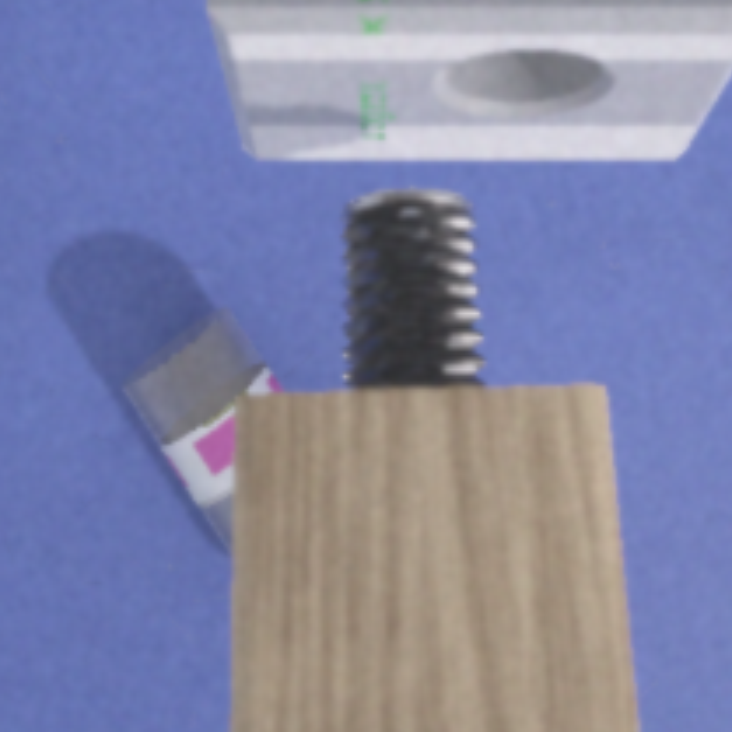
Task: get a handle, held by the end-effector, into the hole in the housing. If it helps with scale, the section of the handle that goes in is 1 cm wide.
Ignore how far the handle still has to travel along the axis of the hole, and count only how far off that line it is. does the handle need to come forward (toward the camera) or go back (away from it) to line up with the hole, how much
forward, 4.6 mm
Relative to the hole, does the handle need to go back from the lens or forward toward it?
Forward toward the lens, 4.6 mm.
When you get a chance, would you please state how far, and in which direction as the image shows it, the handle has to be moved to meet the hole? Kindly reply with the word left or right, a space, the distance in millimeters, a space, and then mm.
right 8.6 mm
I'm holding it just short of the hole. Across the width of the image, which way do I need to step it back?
To the right.
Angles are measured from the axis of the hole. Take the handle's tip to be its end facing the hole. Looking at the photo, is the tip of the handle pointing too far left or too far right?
It's pointing too far left.
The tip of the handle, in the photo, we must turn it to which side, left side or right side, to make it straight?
right
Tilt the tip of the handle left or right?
Right
